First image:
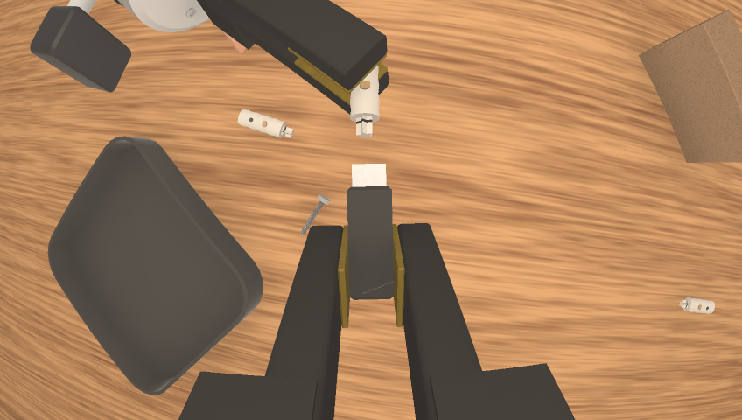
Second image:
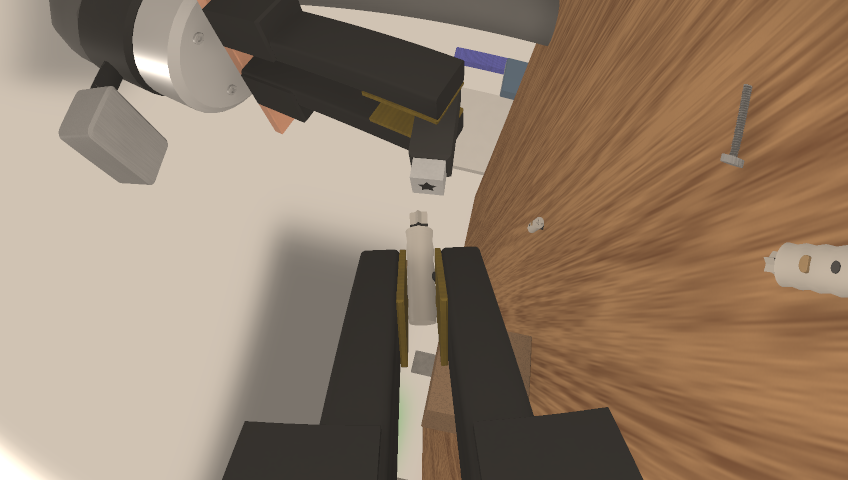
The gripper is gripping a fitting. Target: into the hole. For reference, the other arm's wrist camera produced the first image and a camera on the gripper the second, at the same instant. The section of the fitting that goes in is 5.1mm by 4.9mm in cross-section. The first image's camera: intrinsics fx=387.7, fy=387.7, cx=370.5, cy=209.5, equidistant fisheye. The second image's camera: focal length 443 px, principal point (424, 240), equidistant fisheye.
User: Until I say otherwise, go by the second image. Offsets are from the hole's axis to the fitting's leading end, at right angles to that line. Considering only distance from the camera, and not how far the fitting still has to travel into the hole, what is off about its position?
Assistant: It is too close to the camera
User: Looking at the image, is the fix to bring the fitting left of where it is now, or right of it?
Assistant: The fix is to bring it right.
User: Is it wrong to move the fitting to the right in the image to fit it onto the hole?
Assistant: No
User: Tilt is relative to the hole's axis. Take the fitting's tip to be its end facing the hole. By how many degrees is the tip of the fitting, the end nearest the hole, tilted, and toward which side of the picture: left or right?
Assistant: 10° to the left
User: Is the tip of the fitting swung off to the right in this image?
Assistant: No.
